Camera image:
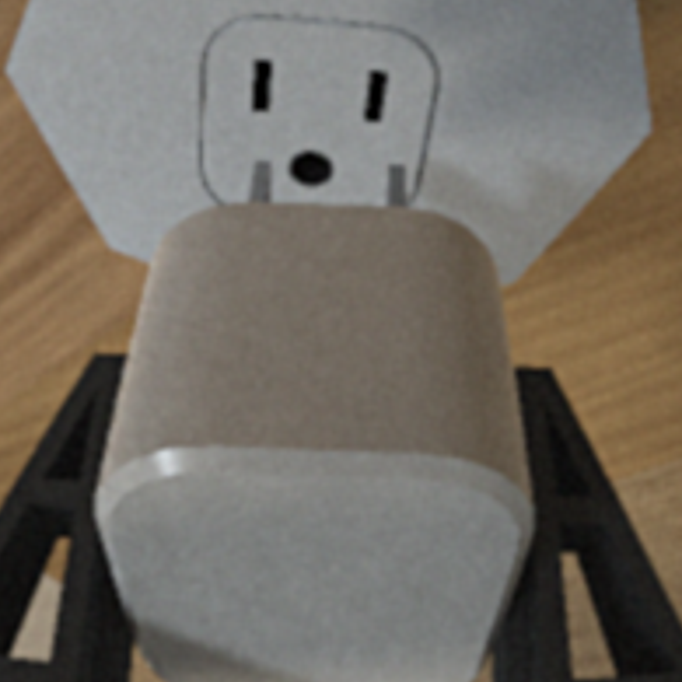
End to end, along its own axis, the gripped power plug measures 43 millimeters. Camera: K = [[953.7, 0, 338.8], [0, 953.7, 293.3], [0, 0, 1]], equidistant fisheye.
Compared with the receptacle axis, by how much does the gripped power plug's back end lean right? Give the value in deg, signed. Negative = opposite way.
0

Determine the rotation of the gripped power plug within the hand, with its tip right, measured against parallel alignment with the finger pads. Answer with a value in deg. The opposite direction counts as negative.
0

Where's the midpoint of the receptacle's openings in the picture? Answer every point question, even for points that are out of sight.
(315, 128)

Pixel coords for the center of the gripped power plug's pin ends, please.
(328, 228)

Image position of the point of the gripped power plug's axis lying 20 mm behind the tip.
(322, 375)

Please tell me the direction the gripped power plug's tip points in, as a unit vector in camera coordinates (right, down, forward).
[0.02, -0.67, 0.74]

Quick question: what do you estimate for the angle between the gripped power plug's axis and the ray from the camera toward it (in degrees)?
39

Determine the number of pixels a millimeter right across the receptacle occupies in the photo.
8.8

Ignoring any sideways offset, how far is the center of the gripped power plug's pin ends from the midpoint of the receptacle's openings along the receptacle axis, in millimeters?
17.3 mm

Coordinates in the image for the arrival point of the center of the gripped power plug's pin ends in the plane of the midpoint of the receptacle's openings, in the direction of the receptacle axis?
(332, 129)

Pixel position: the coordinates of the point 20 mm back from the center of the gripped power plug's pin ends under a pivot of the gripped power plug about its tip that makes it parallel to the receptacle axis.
(320, 381)
